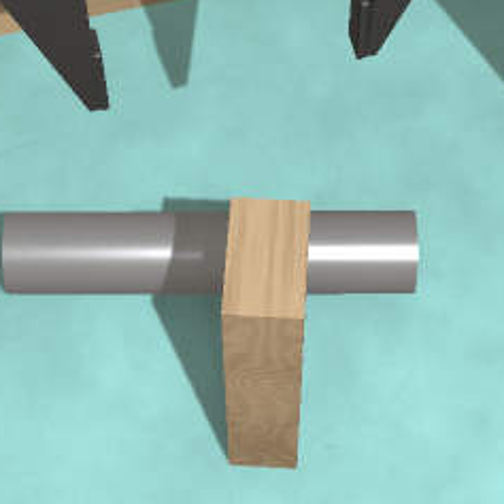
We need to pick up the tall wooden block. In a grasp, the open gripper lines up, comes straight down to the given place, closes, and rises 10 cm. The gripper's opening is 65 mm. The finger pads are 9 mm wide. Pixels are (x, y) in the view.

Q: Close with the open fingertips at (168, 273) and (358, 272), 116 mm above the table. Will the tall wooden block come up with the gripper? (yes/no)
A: yes
